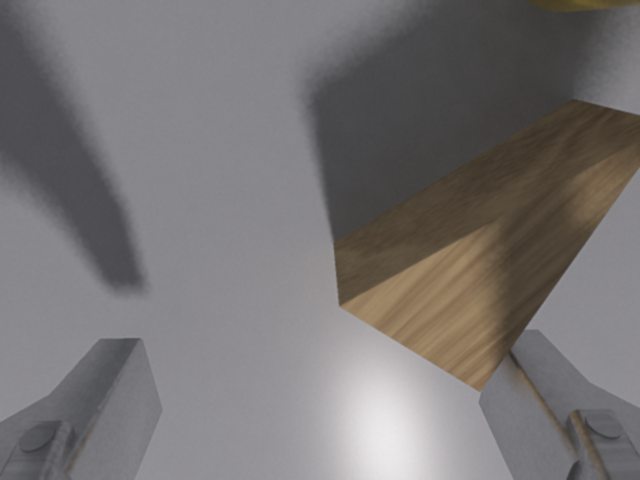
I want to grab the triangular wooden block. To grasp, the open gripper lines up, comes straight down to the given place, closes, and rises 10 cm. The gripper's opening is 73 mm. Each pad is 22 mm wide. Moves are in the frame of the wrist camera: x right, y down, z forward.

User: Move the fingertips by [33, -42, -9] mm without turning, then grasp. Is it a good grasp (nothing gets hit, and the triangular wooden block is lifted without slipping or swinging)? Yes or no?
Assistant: Yes
